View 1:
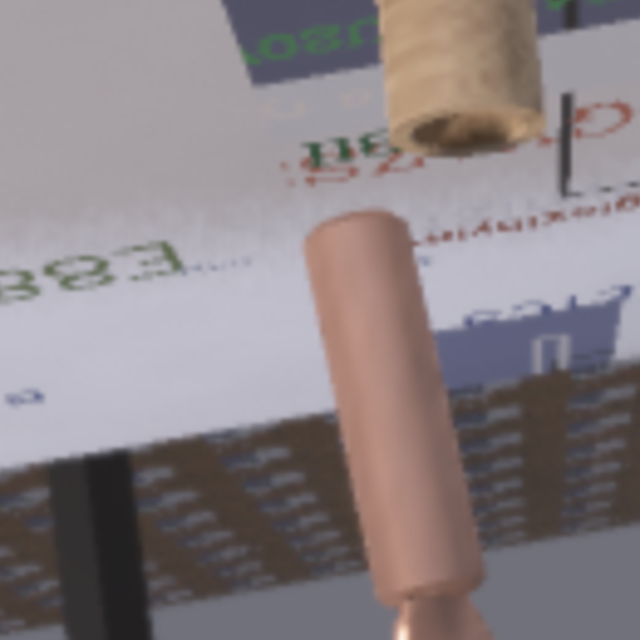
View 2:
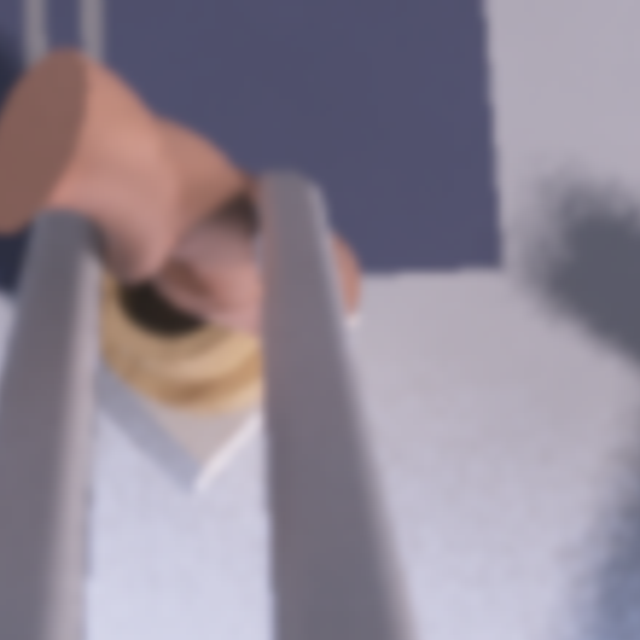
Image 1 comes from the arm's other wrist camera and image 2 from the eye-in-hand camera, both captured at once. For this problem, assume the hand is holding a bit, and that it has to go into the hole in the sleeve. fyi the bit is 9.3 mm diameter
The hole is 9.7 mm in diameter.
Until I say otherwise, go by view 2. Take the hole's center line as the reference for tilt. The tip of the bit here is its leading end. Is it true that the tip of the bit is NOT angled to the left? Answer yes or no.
yes

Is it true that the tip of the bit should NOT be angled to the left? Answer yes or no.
no

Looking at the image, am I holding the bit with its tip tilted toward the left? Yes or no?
No

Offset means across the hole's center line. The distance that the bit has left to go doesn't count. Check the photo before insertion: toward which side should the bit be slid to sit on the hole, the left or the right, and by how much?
The left, 11 mm

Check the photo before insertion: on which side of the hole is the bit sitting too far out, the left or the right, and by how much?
The right, 11 mm

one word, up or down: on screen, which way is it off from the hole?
down

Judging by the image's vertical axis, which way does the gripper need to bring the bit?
Up
